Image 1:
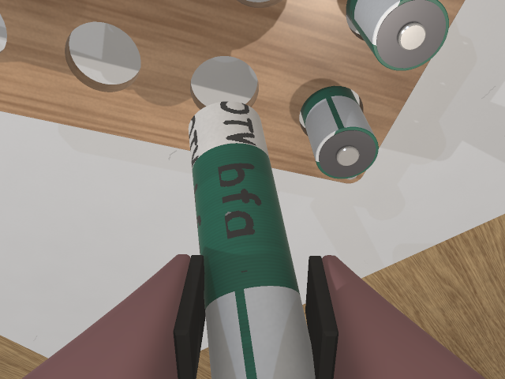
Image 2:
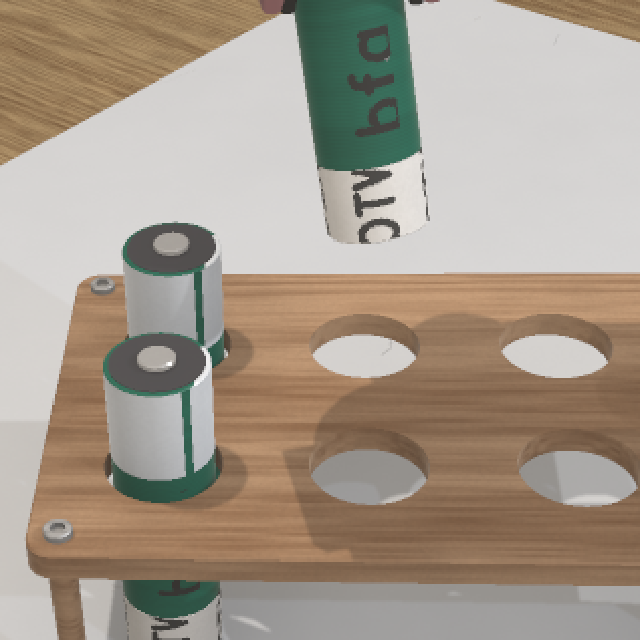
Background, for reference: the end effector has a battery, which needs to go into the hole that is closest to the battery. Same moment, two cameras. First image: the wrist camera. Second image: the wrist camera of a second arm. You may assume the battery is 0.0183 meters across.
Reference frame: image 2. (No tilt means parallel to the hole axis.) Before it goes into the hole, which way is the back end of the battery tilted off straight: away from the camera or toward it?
The back end is tilted 12° away from the camera.
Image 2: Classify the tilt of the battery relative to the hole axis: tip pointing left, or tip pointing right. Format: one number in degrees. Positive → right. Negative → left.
+9
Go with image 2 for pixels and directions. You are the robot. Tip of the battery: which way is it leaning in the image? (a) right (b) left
a
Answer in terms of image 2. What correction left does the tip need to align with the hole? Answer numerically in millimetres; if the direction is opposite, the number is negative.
+1.8
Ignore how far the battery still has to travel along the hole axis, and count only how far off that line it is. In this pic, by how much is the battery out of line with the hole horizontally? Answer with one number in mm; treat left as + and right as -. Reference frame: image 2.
-1.8 mm
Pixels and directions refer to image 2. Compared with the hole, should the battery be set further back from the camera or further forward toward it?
Further back
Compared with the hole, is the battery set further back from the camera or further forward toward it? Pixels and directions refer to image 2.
Further forward
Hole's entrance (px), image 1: [224, 88]
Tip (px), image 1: [224, 127]
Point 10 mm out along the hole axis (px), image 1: [225, 105]
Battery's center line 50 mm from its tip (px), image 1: [255, 322]
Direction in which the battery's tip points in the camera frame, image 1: [-0.15, -0.81, 0.57]
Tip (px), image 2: [378, 226]
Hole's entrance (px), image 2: [364, 345]
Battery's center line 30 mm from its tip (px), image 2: [355, 59]
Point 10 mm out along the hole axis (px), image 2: [365, 301]
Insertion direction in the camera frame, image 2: [0.05, 0.76, 0.65]
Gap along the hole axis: 28.6 mm
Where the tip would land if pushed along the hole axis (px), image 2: [373, 356]
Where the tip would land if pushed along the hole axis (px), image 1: [222, 76]
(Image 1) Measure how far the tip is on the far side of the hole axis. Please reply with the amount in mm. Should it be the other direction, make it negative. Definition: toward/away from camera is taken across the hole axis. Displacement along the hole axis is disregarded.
-4.0
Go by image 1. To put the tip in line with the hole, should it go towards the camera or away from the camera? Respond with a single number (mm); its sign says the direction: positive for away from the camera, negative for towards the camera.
+4.0
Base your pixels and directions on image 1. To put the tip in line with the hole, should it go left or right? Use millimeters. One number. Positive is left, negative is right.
-0.4
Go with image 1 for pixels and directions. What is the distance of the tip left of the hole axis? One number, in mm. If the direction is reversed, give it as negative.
+0.4
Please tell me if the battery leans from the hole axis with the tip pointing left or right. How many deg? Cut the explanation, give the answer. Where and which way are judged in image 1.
Left, 5 deg
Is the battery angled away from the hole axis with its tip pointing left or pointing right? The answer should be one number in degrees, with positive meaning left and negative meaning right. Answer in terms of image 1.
+5
